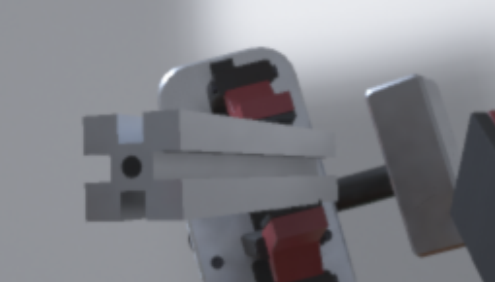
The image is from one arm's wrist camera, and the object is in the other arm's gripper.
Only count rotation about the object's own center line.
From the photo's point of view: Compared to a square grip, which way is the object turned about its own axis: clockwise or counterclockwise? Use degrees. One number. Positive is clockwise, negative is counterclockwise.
+14.5

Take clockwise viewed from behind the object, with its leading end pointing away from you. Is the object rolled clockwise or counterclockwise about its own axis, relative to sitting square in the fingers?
Counterclockwise

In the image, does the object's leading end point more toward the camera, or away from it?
Toward
